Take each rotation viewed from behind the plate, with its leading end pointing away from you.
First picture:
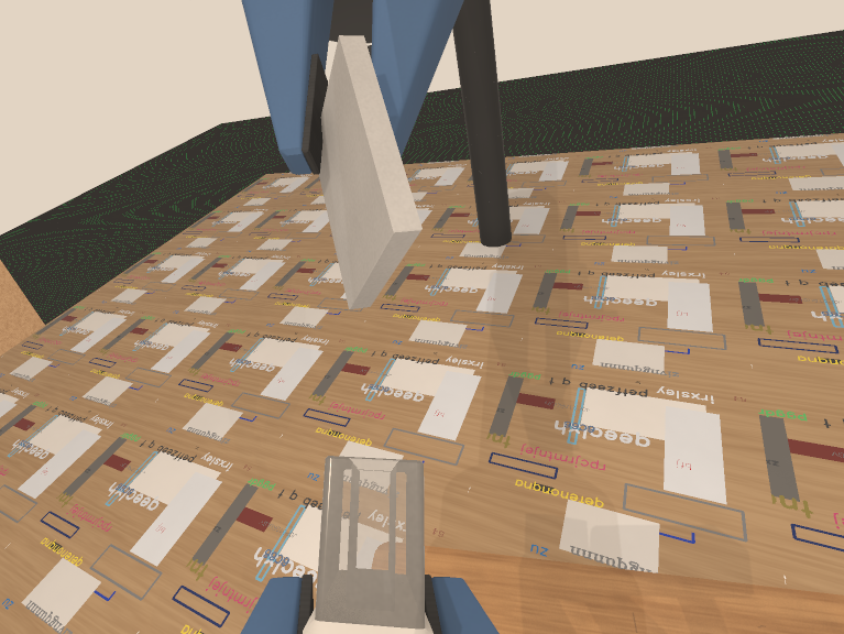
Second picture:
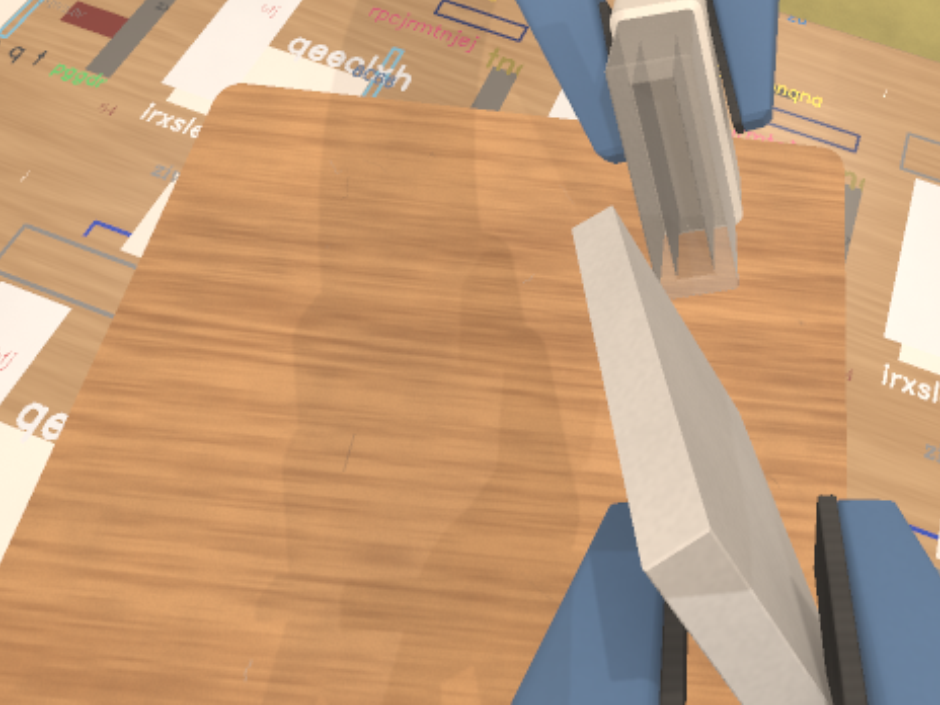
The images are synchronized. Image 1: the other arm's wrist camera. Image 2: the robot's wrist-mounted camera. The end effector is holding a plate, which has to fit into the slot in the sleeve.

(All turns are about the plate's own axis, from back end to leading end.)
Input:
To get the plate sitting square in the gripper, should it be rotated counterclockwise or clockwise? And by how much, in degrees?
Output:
26° clockwise
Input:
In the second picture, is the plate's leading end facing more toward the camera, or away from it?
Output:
away
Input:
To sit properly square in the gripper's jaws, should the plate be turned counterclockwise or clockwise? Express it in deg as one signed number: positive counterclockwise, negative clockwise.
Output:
-26
